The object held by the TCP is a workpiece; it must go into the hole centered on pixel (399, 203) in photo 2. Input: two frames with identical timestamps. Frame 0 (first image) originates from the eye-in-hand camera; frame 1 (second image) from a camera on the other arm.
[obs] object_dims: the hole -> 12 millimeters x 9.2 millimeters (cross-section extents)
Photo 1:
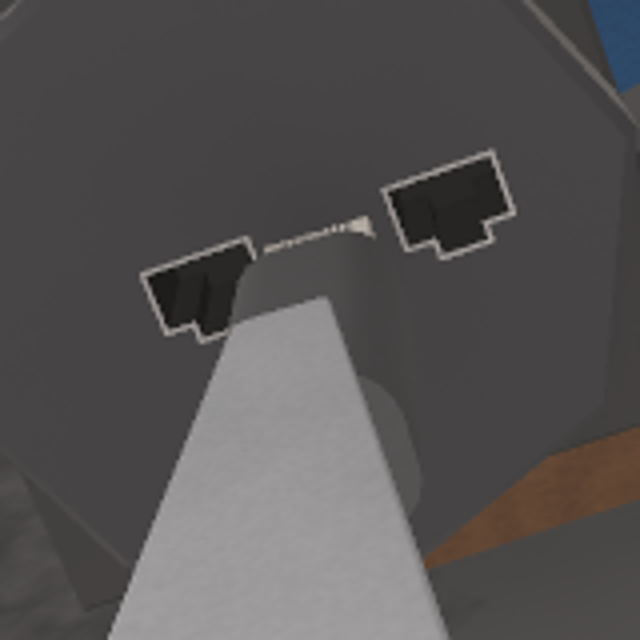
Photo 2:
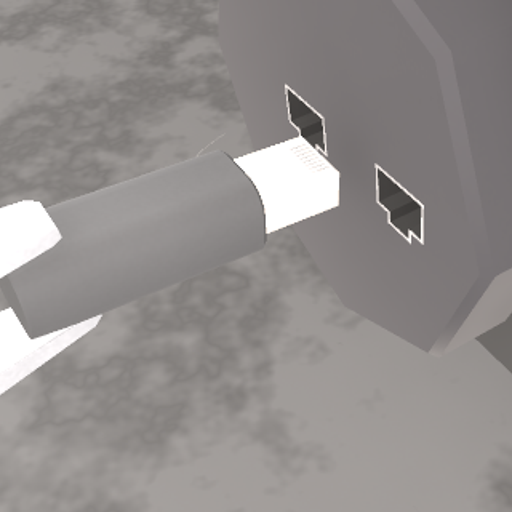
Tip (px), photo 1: (325, 259)
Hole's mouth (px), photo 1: (448, 201)
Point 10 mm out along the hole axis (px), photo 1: (456, 233)
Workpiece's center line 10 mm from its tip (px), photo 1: (324, 288)
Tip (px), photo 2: (320, 170)
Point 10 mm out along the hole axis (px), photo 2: (347, 228)
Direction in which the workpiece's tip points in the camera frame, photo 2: [0.81, -0.41, 0.41]
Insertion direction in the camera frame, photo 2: [0.82, -0.46, 0.34]
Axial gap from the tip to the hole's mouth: 6 mm
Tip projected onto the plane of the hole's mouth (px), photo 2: (350, 157)
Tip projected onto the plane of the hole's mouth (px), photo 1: (325, 239)
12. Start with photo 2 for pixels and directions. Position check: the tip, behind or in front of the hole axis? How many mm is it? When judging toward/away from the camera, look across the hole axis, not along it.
Behind, 10 mm
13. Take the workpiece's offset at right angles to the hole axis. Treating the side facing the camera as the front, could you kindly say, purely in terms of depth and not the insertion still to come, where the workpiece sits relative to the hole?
Behind it
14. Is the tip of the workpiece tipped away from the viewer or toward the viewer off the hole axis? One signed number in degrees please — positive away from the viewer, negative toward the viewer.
3
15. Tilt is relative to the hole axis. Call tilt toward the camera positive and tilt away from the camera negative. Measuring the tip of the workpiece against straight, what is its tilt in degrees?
-3°
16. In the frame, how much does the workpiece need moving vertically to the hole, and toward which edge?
10 mm, toward the bottom edge
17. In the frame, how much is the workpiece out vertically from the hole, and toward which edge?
10 mm, toward the top edge
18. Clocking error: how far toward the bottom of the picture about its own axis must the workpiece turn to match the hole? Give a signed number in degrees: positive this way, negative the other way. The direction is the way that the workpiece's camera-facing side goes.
-3
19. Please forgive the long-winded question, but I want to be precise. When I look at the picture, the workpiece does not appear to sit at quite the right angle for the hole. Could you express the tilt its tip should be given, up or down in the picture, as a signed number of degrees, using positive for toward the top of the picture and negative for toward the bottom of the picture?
+3°
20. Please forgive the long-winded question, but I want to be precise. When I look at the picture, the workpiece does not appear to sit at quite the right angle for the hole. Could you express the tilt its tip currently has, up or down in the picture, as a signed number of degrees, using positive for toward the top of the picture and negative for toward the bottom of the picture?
-3°
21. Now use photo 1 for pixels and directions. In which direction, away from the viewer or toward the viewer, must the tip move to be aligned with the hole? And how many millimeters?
Toward, 3 mm
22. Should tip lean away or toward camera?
toward
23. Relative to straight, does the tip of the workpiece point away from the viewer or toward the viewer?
away
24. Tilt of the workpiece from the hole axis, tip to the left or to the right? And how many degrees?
Right, 1°
